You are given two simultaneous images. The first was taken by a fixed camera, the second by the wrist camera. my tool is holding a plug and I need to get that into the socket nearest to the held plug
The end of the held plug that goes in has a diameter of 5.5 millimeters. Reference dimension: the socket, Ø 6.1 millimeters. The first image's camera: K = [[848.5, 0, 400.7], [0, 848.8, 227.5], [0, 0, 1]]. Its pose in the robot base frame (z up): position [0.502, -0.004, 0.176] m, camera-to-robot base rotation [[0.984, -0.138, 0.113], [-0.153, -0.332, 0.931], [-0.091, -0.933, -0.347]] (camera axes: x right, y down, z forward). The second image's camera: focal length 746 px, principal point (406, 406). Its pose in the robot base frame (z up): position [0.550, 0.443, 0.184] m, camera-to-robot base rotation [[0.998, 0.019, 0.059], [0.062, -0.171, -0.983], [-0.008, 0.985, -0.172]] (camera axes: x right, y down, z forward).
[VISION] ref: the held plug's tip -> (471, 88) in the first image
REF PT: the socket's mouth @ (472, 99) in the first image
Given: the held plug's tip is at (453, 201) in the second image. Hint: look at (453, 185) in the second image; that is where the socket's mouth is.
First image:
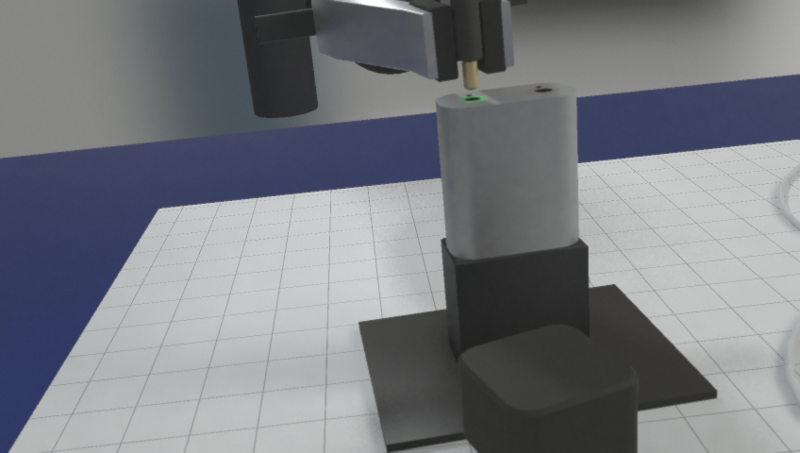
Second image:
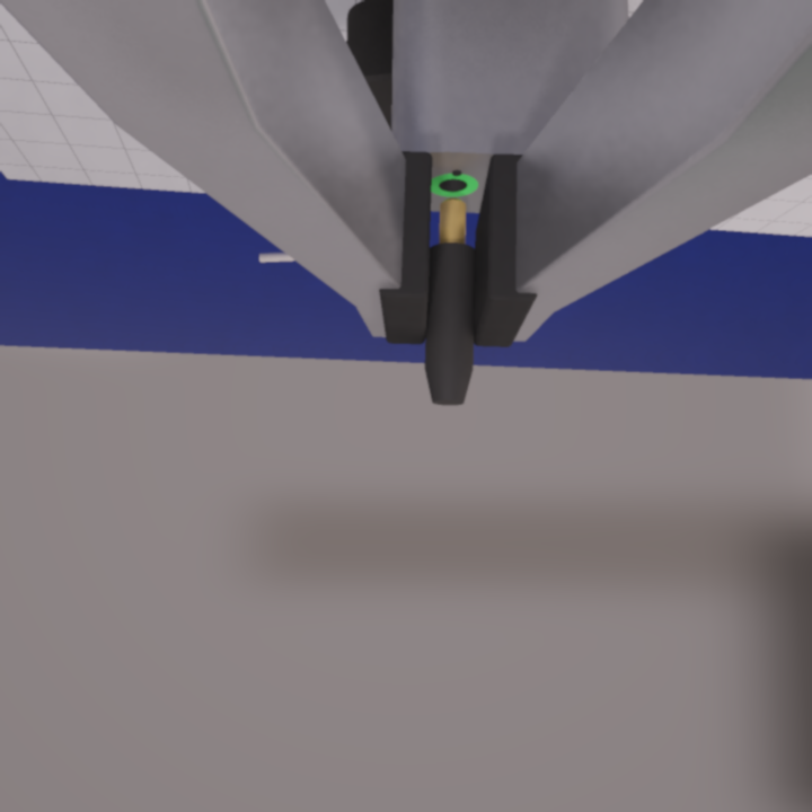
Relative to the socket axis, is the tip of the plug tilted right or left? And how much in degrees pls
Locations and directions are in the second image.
2 degrees right
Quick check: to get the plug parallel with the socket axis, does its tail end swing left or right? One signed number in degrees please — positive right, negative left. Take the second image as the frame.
2
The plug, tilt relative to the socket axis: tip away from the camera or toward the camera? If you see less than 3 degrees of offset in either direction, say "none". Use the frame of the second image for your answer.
none
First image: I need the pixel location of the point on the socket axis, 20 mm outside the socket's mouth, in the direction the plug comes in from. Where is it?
(468, 43)
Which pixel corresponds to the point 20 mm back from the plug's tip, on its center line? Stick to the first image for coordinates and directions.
(466, 33)
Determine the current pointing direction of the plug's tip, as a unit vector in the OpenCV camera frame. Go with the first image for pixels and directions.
[0.12, 0.93, 0.36]
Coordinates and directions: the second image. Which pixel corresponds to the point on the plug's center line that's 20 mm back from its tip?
(450, 292)
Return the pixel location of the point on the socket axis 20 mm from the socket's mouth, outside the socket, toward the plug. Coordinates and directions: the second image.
(453, 275)
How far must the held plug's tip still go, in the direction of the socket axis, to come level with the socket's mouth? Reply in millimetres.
3.8 mm
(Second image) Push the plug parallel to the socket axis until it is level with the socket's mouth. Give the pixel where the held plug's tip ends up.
(453, 185)
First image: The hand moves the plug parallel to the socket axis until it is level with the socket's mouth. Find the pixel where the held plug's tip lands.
(472, 99)
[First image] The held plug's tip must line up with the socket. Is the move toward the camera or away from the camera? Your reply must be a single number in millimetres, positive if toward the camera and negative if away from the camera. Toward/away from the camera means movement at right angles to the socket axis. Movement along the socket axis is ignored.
0.1
